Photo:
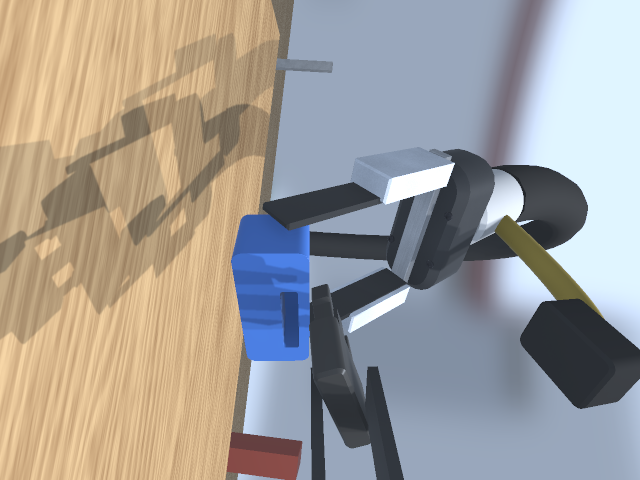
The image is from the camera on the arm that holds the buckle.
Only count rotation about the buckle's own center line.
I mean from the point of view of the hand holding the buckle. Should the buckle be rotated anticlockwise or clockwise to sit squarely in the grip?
clockwise
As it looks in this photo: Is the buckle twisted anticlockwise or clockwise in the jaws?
anticlockwise
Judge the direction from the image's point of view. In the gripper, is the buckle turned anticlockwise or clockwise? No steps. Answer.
anticlockwise
